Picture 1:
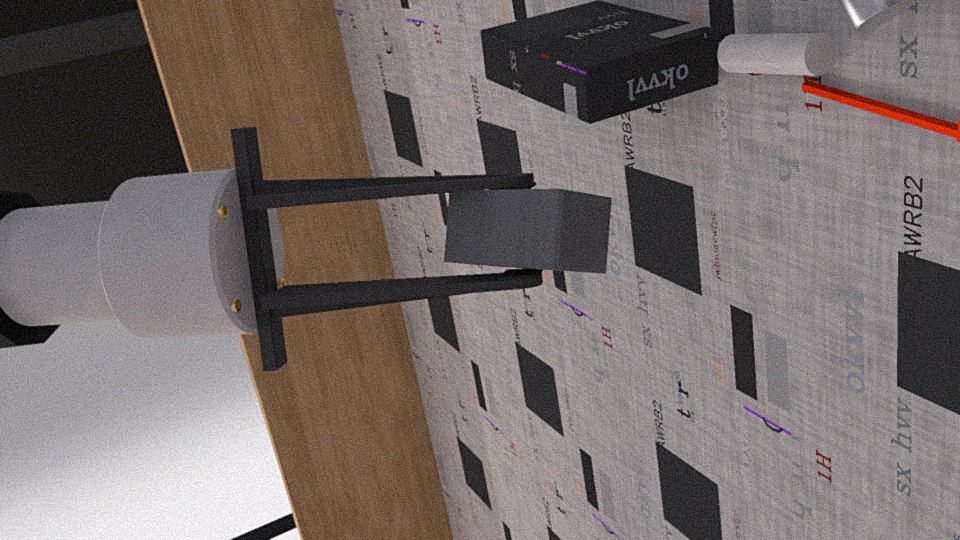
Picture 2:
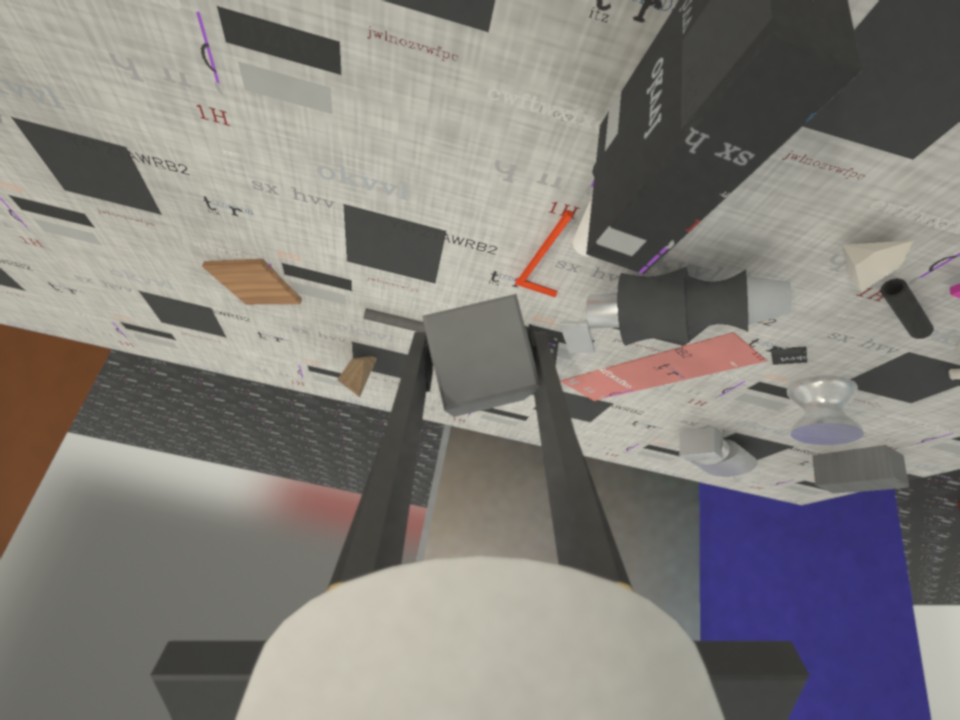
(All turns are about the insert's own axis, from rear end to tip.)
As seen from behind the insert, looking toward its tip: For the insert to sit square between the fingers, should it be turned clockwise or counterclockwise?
clockwise
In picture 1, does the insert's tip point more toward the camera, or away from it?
toward
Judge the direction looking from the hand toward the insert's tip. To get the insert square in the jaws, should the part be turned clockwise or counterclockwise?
clockwise
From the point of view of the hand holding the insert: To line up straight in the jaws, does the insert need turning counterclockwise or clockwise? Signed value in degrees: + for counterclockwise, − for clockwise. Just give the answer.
-14
